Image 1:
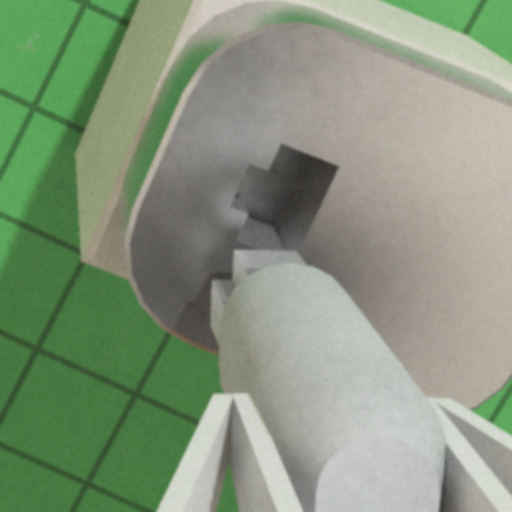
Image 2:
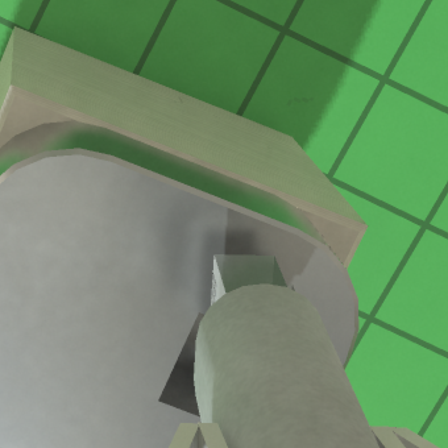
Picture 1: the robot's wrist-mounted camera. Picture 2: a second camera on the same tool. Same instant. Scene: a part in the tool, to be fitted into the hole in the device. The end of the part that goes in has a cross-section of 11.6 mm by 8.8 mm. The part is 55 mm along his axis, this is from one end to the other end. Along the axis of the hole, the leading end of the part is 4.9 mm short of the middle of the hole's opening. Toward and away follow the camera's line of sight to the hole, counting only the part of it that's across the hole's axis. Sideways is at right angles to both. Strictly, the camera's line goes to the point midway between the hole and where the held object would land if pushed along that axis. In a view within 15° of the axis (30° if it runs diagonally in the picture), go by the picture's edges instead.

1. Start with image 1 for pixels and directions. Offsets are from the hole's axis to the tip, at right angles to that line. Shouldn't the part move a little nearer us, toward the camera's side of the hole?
Yes

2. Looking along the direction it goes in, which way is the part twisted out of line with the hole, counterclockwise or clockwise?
It's twisted 21° counterclockwise out of line.

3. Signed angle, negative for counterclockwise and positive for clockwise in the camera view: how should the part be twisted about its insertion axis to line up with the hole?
21°

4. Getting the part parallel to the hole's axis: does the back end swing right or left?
left

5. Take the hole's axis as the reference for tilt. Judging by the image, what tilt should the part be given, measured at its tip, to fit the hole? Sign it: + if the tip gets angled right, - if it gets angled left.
2°

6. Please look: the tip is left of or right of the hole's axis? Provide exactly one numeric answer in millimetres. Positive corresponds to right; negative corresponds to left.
-6.8

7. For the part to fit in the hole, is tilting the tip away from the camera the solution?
No

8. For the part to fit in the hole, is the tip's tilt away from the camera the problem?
Yes
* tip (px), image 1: (262, 302)
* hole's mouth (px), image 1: (287, 203)
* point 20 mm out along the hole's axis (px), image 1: (318, 261)
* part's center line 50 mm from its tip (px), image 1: (362, 486)
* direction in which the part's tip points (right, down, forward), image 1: [0.02, -0.21, 0.98]
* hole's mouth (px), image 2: (205, 367)
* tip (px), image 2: (240, 303)
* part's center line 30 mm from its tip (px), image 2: (280, 424)
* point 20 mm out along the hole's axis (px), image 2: (228, 436)
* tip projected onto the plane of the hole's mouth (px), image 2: (234, 289)
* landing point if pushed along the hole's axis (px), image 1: (256, 287)
